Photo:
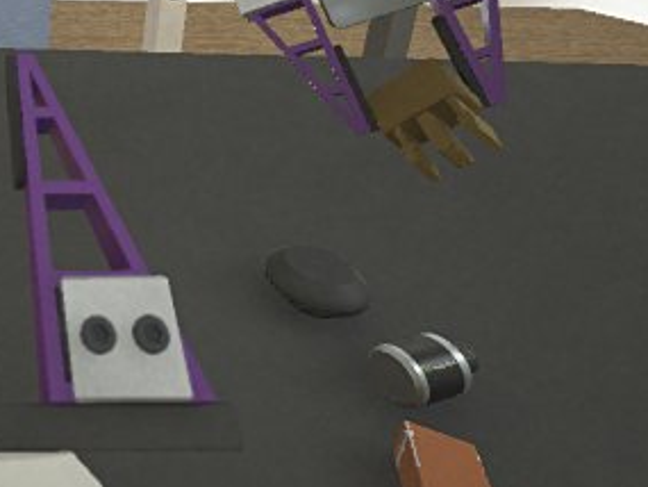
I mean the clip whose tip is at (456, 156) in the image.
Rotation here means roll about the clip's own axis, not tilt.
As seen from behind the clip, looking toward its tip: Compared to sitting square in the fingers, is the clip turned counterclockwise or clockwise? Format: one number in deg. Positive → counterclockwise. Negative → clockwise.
-24
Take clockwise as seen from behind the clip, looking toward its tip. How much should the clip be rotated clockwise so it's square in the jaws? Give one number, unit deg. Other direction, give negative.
-24
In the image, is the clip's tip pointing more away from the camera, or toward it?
toward
